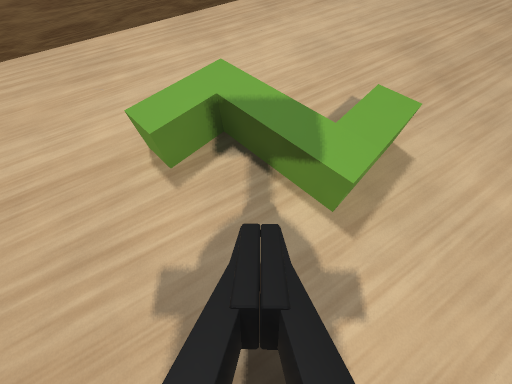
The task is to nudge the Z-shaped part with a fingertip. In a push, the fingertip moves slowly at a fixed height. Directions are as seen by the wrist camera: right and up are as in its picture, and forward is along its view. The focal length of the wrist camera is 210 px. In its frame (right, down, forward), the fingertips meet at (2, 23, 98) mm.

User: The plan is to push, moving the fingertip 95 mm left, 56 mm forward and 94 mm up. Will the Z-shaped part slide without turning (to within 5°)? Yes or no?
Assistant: No

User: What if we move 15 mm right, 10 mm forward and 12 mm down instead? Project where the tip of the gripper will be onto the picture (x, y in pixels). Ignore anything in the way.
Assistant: (289, 259)
